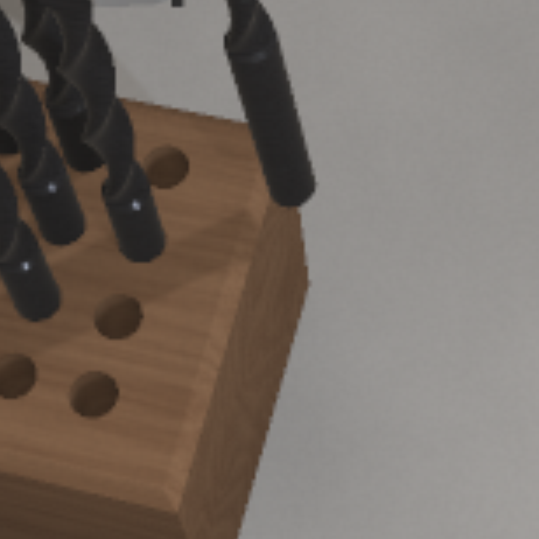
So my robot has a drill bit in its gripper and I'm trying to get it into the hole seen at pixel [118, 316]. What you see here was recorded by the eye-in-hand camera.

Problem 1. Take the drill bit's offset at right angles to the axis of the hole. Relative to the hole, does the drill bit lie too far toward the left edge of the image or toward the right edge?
It lies too far toward the right edge.
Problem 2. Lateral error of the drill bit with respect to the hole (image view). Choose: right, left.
Right
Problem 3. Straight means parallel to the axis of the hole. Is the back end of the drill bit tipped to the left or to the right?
left
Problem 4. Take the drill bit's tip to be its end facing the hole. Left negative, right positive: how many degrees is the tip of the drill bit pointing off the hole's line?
4°
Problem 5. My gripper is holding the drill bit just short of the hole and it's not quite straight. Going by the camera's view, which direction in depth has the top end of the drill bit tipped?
Away from the camera
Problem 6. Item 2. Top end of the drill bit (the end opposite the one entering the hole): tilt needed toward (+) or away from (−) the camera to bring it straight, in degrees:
4°
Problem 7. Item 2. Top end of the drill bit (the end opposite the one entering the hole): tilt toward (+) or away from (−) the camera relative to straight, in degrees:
-4°
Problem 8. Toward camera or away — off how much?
7.3 mm away from the camera.
